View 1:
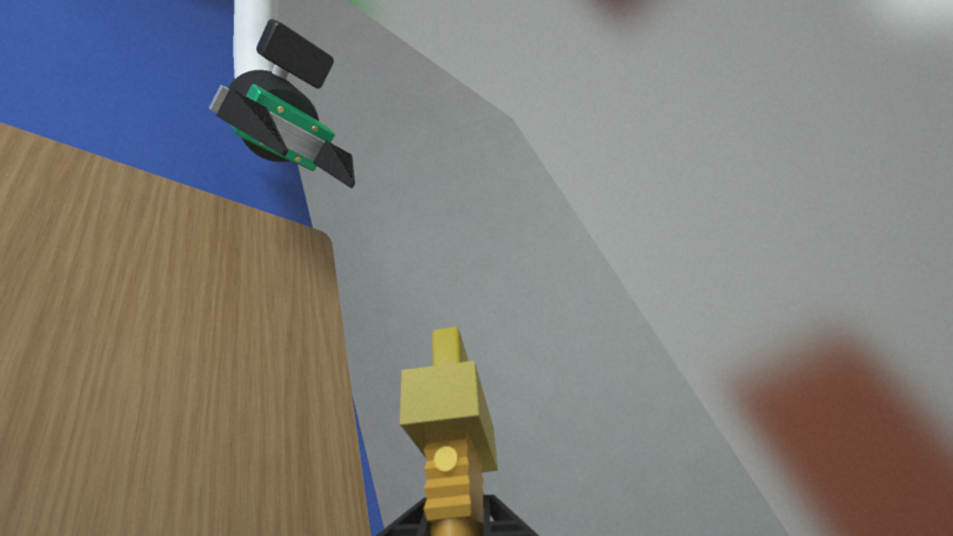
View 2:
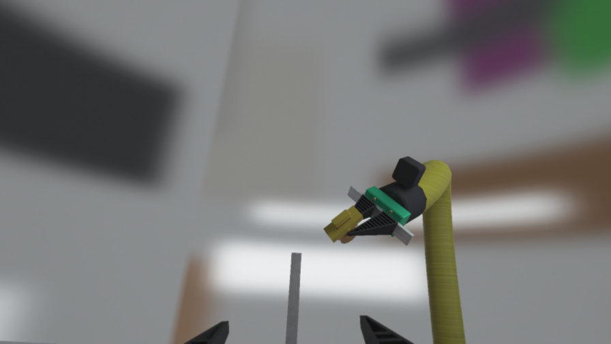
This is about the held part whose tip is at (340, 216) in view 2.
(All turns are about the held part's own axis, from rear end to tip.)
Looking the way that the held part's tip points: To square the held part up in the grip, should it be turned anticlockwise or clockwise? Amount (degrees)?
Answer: clockwise, 6°
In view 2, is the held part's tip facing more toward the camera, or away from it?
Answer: toward
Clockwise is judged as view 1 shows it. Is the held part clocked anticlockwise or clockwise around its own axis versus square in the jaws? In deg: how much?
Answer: anticlockwise, 6°
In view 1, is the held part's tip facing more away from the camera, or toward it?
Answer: away
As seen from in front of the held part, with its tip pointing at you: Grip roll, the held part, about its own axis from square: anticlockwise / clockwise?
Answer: clockwise
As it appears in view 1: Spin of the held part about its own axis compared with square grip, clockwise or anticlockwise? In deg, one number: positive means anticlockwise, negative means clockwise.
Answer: 6
